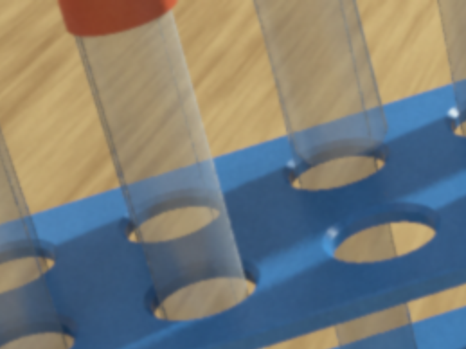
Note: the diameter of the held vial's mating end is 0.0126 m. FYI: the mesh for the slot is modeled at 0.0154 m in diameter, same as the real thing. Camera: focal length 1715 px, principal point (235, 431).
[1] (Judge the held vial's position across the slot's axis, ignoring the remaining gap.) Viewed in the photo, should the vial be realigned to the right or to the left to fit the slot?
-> Right

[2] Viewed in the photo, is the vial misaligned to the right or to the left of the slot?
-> Left

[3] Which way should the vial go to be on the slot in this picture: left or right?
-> right

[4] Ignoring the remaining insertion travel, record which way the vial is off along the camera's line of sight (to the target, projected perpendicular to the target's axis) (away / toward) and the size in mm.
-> Toward, 7.8 mm

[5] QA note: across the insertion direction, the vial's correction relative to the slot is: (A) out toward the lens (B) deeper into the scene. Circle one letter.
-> B

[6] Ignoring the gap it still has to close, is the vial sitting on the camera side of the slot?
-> Yes

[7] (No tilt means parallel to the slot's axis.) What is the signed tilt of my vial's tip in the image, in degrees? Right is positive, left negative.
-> 2.1°
